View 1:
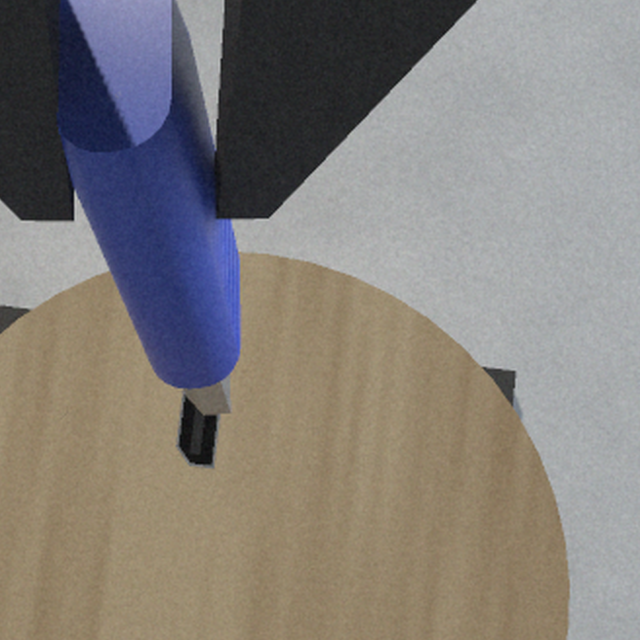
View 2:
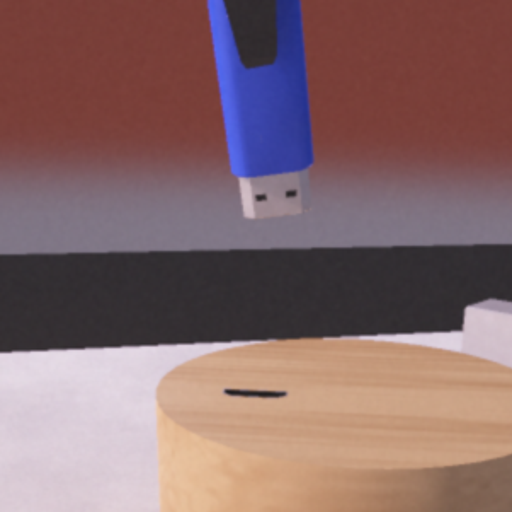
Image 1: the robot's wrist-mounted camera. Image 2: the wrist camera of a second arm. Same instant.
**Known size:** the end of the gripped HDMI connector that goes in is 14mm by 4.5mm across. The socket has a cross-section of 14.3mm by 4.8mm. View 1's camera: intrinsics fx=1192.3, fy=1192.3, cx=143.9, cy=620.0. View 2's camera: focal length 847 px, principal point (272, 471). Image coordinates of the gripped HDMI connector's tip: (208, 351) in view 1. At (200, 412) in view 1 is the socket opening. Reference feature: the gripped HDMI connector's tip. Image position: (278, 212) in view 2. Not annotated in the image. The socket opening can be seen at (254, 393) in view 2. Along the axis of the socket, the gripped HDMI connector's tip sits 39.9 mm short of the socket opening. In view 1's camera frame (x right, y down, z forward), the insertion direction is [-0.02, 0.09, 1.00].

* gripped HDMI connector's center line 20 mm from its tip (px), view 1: (176, 250)
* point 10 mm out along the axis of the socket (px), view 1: (205, 391)
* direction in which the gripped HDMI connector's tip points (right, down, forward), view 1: [0.19, 0.23, 0.96]
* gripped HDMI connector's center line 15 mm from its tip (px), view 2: (269, 137)
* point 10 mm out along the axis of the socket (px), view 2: (255, 350)
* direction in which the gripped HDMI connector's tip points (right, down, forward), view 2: [0.11, 0.80, 0.59]
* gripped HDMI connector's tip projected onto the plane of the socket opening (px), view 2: (274, 396)
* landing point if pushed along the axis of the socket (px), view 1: (186, 444)

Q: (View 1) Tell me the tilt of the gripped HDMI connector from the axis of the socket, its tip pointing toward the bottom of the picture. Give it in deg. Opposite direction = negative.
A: 8.0

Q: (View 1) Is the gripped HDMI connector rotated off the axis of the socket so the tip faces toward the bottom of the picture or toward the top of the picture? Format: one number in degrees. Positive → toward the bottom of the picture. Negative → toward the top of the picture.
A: 8.0

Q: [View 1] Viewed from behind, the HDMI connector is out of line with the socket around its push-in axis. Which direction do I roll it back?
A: Clockwise

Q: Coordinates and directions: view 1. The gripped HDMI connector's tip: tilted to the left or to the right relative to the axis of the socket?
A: right

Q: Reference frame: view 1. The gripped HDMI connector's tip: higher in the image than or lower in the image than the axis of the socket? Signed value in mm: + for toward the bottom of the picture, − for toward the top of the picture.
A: 4

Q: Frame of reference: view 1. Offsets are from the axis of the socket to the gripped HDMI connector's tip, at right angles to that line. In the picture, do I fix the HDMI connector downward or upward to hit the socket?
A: Fix it upward in the picture.

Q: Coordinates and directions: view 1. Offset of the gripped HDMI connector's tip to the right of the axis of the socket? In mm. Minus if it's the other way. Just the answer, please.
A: -2
